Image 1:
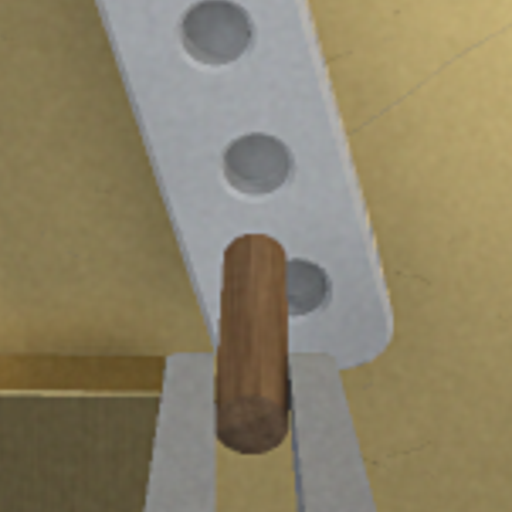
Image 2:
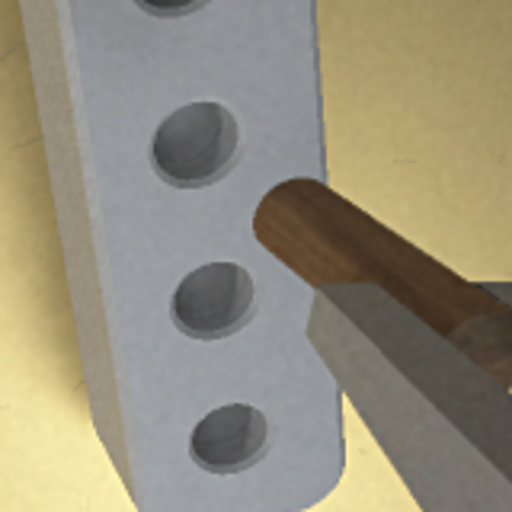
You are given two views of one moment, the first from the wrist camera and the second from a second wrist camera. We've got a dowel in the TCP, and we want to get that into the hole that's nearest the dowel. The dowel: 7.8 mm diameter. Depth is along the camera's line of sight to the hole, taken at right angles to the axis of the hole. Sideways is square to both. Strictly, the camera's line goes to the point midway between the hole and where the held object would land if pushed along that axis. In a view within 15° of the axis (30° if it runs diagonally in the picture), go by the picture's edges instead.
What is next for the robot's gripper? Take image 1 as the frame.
Tilt the dowel's rear end 2.9 degrees to the right and 3.0 degrees toward the viewer, pivoting on its tip. Move the dowel 1 mm to the right and 1 mm toward the viewer. Then slide it straight in.
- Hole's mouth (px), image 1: (256, 168)
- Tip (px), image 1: (255, 260)
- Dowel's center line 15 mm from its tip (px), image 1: (253, 335)
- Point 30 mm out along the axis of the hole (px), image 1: (265, 286)
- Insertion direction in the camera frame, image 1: [0.00, -0.36, 0.93]
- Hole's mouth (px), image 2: (198, 143)
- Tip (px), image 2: (293, 216)
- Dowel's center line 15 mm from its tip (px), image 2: (377, 279)
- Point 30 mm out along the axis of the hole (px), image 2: (317, 264)
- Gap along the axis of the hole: 22 mm
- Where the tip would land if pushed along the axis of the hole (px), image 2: (209, 133)
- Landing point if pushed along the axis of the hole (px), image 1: (249, 176)
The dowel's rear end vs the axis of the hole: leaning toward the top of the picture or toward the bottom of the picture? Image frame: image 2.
Up
